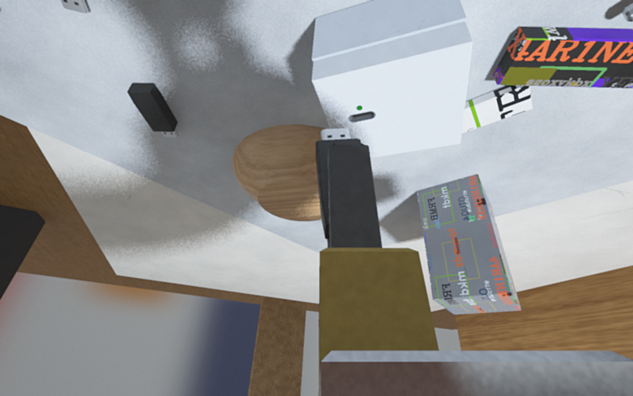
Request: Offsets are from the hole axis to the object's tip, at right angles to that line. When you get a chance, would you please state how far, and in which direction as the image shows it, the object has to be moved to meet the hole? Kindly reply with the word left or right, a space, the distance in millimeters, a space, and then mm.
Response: right 8.7 mm

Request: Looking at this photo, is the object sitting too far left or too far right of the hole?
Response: It's sitting too far left.

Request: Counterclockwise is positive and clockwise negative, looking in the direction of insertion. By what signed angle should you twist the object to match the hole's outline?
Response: +18°

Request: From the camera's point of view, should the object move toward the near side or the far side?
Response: Toward the far side.

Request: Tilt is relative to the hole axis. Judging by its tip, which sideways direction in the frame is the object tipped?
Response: Left

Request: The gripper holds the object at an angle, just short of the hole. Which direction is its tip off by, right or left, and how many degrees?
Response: Left, 7 degrees

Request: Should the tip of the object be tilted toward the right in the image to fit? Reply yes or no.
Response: yes
